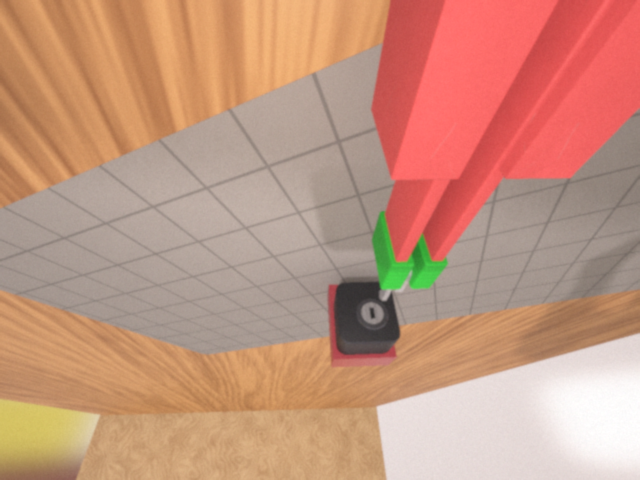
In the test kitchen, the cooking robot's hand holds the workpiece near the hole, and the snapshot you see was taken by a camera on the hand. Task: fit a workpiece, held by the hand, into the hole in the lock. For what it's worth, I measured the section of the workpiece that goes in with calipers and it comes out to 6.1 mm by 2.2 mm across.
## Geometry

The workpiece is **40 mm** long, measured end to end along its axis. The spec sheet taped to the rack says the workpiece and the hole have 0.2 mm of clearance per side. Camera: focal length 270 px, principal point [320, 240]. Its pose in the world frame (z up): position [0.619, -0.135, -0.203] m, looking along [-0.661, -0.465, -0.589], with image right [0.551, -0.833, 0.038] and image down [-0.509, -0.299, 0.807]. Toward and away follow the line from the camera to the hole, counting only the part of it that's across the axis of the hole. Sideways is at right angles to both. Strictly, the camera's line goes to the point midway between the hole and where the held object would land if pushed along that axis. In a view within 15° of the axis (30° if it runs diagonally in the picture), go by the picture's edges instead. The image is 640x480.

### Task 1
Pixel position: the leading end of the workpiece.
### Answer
[381, 297]
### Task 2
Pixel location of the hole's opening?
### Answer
[372, 313]
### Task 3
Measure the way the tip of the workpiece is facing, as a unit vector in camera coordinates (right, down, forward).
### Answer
[-0.02, 0.59, 0.81]
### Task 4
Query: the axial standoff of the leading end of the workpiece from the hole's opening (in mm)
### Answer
17.7 mm
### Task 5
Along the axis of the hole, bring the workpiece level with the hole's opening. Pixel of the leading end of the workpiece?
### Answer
[375, 310]
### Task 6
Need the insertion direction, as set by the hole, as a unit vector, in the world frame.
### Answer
[-0.84, -0.53, 0.00]
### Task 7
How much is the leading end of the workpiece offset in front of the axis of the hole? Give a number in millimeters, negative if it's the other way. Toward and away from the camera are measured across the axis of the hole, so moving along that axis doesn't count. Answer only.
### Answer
-2.1
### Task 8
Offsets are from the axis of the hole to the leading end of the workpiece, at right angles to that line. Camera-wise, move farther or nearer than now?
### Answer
Nearer
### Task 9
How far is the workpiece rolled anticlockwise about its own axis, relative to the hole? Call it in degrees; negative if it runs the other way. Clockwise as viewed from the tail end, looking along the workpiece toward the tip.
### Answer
0
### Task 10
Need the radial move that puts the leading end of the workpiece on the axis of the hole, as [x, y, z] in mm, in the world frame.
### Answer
[-0.9, 1.5, 1.4]
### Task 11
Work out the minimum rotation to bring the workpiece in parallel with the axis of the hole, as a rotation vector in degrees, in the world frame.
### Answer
[0, 0, 0]
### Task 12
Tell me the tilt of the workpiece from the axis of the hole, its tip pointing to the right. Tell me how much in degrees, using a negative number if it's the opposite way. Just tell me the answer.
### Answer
0
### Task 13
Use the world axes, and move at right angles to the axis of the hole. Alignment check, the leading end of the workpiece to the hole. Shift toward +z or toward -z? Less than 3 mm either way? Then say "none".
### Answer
none
